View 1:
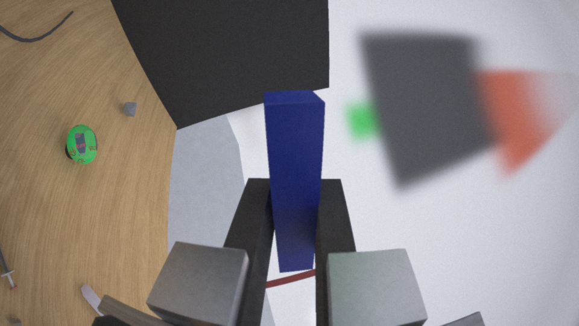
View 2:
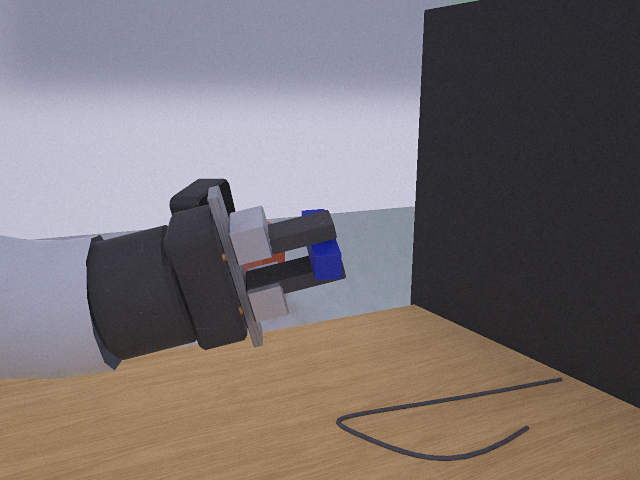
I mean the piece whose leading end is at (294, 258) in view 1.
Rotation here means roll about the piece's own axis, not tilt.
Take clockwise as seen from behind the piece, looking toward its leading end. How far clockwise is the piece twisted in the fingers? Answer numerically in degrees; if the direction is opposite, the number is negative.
-10

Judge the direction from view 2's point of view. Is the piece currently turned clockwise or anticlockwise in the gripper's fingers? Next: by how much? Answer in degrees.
10° clockwise

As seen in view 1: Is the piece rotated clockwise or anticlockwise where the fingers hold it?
anticlockwise
